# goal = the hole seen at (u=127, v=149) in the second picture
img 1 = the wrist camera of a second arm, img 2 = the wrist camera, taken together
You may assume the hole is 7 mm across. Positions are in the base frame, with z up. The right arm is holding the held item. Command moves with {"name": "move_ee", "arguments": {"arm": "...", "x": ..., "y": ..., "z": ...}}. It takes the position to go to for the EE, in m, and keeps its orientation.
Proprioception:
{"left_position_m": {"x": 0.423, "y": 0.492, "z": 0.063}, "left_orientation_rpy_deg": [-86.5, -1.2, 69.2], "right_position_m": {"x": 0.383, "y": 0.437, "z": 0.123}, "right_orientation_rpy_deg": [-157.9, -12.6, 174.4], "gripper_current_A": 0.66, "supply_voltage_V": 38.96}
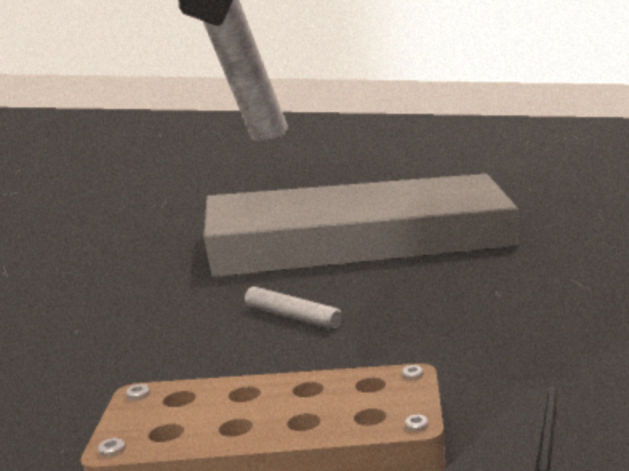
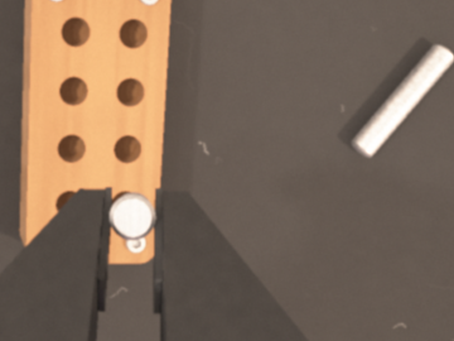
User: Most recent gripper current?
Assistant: 0.66 A
